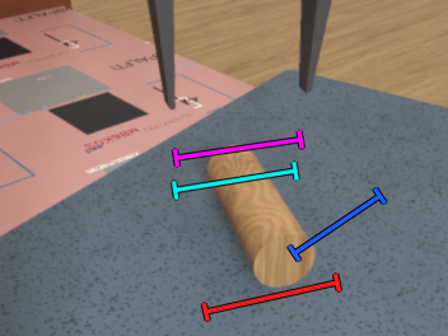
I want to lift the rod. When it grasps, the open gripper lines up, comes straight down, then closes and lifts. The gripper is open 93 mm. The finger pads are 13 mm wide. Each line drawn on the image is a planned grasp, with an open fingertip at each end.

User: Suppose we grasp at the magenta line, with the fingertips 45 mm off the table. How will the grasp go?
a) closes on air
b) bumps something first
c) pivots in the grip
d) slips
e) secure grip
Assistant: a
